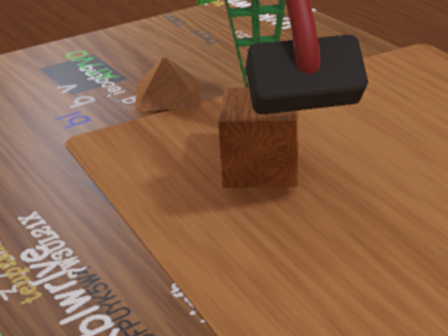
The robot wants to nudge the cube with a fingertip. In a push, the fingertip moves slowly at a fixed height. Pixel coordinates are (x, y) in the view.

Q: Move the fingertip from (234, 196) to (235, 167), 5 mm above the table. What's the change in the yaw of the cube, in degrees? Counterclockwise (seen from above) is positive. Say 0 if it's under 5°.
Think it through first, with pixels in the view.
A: In the view, it goes mostly up.
The center of mass is at (260, 136). Projected to the push's height, it's at (261, 162).
The push's line passes left of the center of mass.
Pushing up, left of the center of mass, turns it clockwise.
Answer: -19
